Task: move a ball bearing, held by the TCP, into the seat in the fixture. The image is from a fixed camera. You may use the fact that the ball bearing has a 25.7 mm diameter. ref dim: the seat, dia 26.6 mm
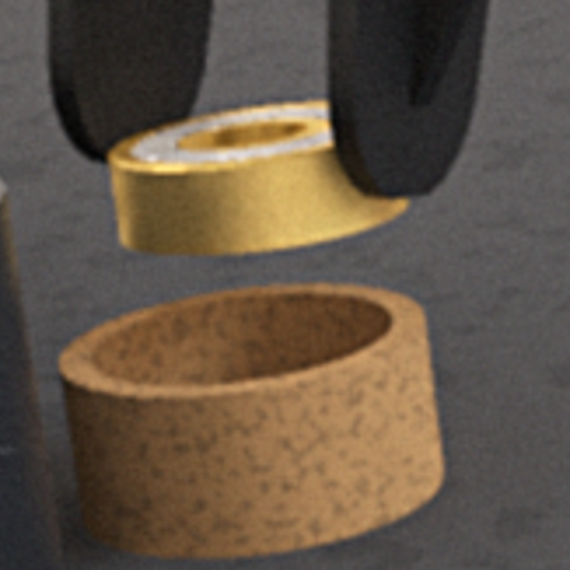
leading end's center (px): (264, 220)
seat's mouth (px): (241, 338)
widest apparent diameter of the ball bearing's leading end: 288 px
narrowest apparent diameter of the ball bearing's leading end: 58 px
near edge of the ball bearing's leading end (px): (269, 249)
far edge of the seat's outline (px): (236, 297)
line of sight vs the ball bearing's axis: 78.4°
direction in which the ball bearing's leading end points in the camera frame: [0.13, 0.96, 0.24]
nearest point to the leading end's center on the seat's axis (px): (229, 255)
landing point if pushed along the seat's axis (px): (275, 301)
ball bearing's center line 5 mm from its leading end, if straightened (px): (257, 165)

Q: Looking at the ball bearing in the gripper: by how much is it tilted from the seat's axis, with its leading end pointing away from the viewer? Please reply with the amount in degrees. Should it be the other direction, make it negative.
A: -3.0

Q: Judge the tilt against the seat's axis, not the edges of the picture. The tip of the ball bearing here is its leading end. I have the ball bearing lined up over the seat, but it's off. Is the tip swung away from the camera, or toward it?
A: Toward the camera.

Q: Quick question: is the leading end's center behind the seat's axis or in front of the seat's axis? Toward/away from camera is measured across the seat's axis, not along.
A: behind
